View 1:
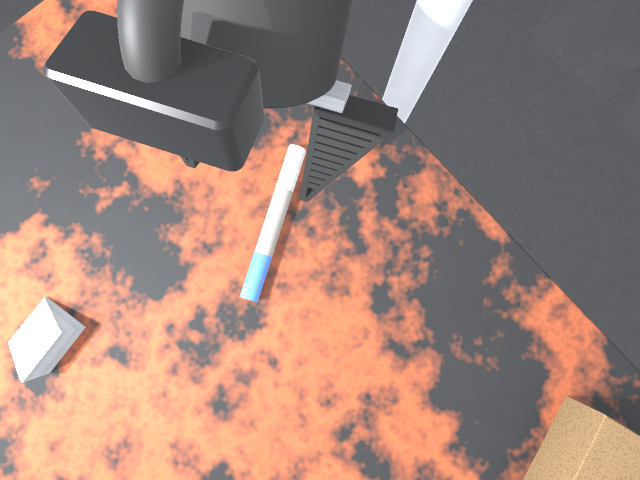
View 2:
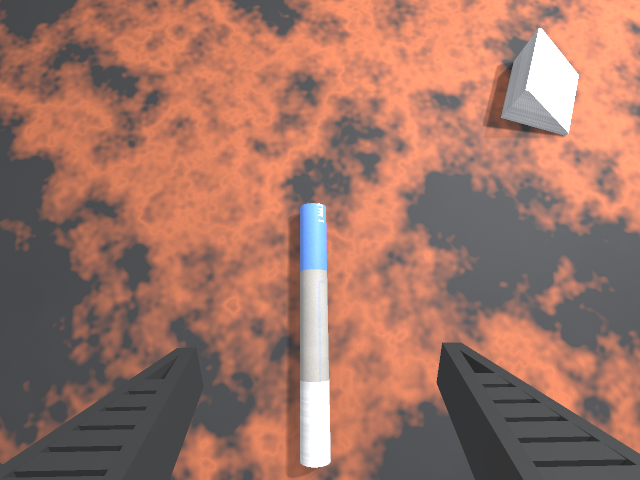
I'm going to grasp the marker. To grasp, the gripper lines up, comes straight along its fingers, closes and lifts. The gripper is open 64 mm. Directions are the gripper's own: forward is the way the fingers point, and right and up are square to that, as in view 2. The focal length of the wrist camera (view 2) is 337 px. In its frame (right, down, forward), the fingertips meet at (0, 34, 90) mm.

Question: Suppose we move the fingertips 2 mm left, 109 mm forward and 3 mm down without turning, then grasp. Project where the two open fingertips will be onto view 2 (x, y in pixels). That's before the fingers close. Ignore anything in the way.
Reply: (258, 234) and (370, 232)

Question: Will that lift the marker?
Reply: No.
